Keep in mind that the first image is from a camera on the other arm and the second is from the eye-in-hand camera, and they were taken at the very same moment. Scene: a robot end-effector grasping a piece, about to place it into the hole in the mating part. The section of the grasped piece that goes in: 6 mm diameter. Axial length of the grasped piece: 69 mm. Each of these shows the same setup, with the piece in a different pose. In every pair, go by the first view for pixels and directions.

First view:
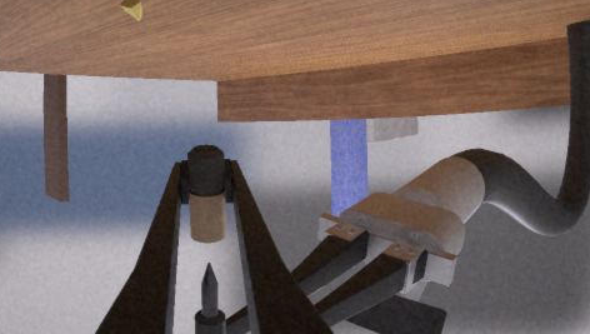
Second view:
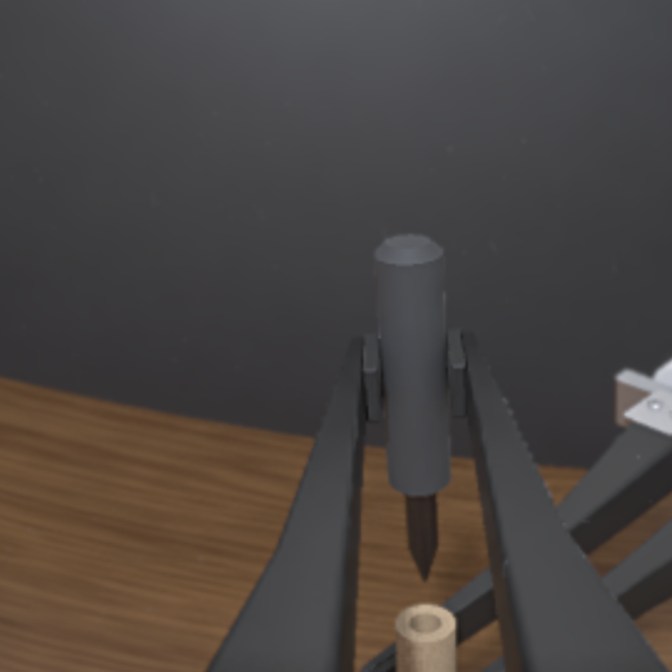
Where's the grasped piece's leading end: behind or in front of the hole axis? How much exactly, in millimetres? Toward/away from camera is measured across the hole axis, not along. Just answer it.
0.1 mm in front

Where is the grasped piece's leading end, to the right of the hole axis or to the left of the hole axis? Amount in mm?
0.0 mm

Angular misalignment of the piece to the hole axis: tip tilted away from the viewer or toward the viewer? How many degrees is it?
1° toward
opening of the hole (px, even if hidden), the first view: (208, 235)
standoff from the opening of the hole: 11.1 mm

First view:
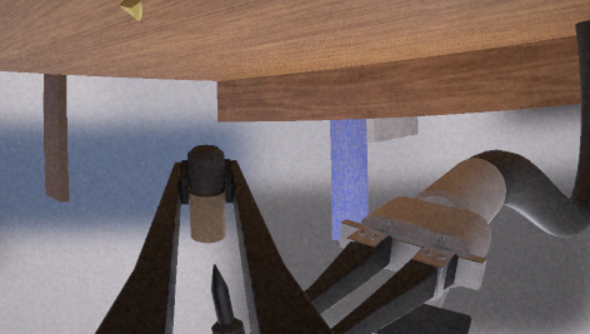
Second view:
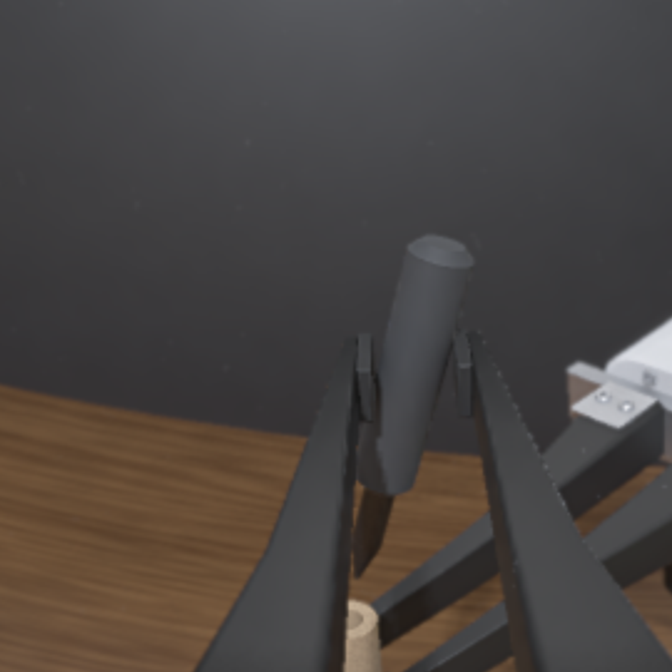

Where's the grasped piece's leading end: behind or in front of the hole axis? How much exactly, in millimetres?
2.0 mm in front

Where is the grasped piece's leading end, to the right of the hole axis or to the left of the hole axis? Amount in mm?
1.7 mm right

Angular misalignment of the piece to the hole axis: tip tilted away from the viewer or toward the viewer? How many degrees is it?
13° away
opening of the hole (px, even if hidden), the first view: (208, 235)
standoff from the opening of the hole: 10.7 mm

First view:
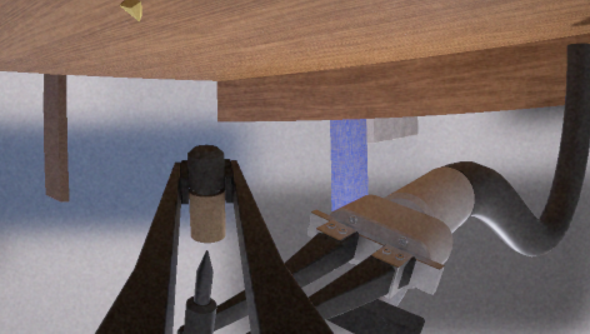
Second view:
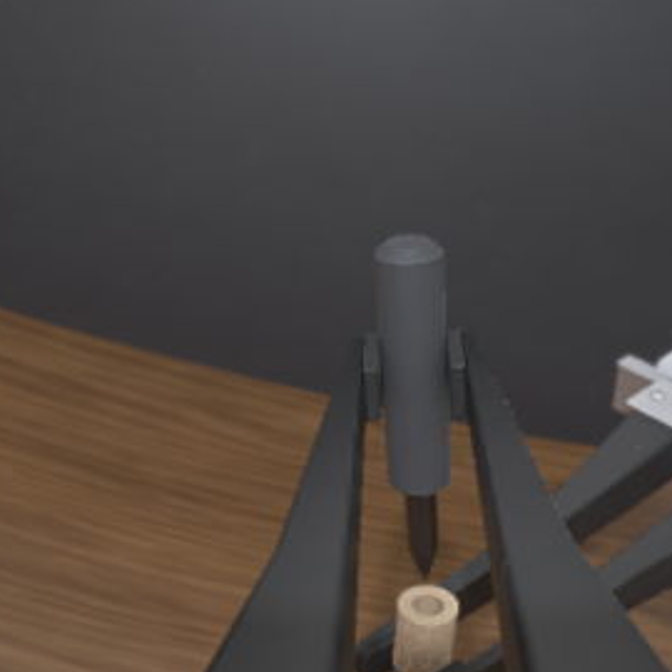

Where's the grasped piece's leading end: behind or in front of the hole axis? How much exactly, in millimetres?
1.1 mm behind

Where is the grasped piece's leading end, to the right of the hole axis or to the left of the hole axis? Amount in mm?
0.5 mm left

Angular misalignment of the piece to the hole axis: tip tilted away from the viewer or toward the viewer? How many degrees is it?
3° toward
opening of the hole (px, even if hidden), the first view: (208, 235)
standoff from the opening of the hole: 6.9 mm

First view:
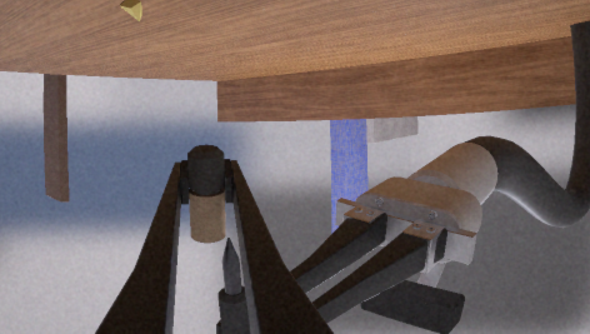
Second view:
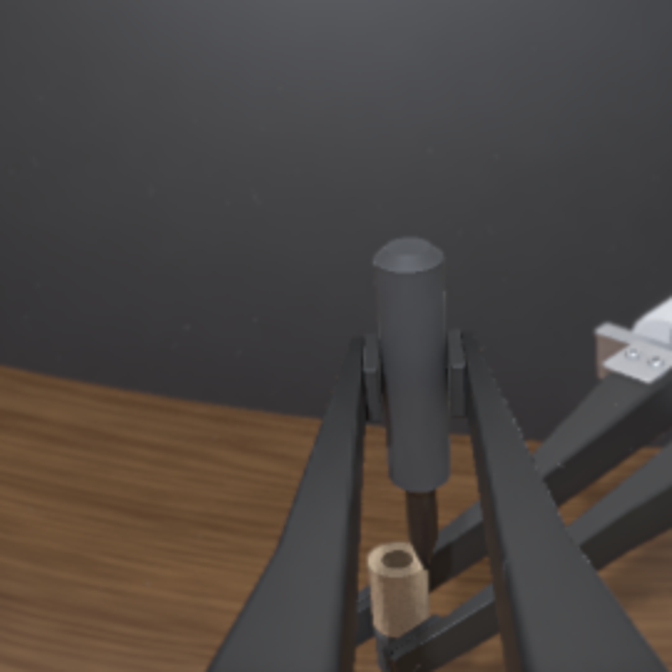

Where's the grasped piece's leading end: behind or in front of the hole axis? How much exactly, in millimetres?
1.3 mm in front

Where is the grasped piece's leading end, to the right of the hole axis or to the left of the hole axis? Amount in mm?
6.7 mm right

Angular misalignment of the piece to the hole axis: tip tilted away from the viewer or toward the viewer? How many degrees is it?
3° toward
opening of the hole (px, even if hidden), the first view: (208, 235)
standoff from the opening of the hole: 0.7 mm

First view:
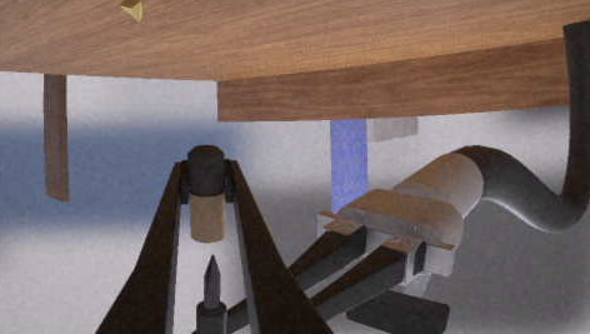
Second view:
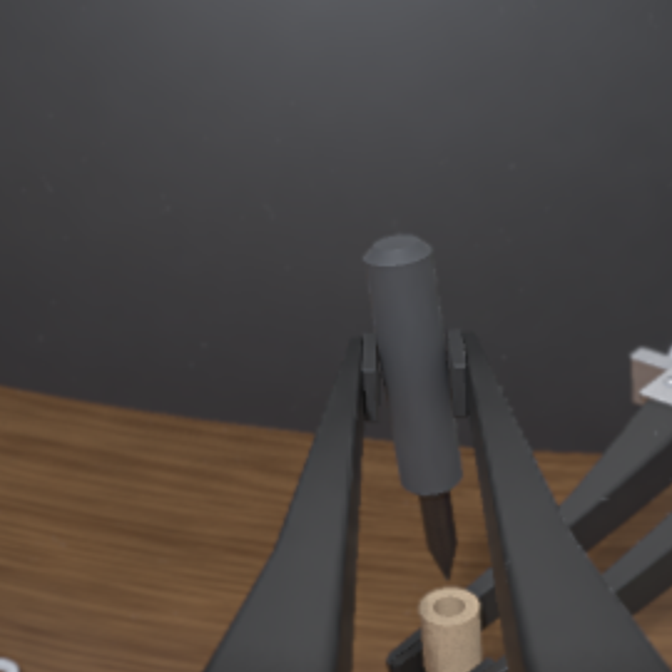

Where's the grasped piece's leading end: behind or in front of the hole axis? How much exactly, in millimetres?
1.0 mm behind

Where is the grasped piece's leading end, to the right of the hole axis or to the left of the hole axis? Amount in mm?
1.3 mm right

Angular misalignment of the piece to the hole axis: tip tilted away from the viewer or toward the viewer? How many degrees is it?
3° toward
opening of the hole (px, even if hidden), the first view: (208, 235)
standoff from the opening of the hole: 8.6 mm
